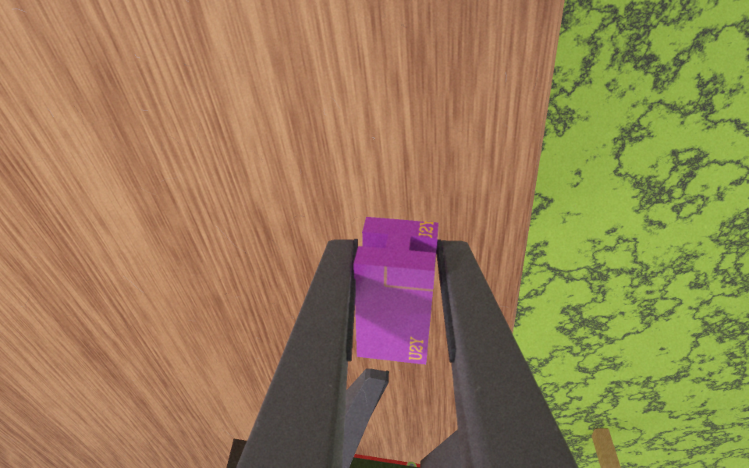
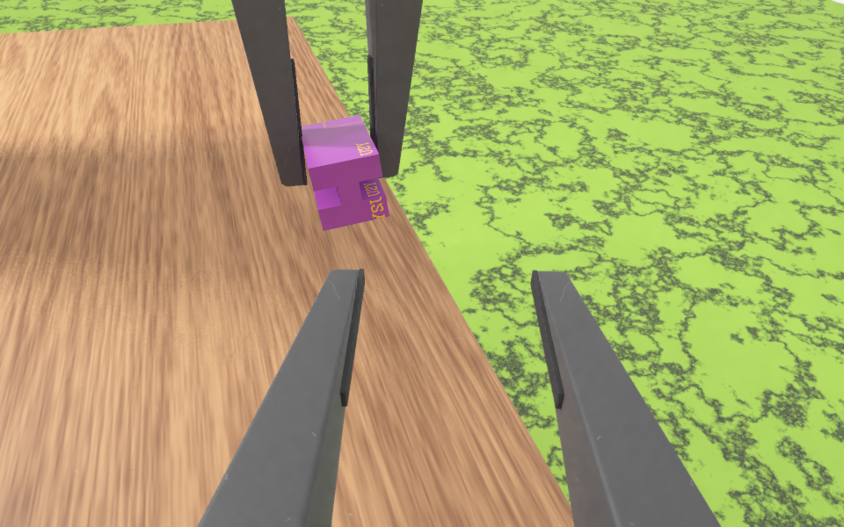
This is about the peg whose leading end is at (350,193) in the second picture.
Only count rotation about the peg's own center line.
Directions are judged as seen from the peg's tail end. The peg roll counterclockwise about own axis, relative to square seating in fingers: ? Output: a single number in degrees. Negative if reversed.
-7.2
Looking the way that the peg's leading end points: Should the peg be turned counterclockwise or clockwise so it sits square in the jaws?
counterclockwise
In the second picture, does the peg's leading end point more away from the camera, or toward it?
toward
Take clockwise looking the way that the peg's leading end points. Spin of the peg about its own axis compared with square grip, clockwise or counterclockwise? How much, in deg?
clockwise, 7.2°
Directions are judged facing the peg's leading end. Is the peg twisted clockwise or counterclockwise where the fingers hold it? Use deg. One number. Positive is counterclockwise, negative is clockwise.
7.2
